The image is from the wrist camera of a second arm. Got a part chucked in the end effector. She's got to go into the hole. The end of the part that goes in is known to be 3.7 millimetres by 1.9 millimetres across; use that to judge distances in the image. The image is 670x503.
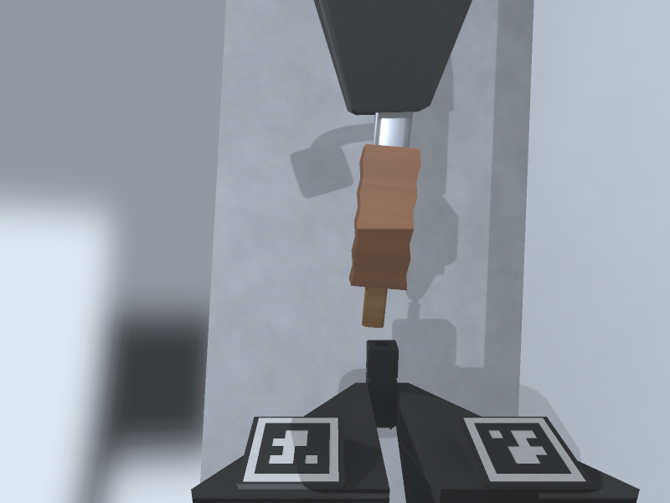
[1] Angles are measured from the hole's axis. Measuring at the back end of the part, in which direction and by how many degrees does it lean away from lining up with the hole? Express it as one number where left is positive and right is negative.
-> -4.2°
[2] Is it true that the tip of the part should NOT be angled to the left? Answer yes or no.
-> yes
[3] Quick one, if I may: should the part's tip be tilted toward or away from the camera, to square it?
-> Away
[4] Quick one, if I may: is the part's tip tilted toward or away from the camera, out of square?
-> Toward
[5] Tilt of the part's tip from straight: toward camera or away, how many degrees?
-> Toward, 7.0°
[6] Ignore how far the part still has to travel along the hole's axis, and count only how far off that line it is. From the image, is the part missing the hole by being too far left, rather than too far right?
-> Yes
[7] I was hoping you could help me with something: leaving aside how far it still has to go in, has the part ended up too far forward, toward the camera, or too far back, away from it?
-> forward
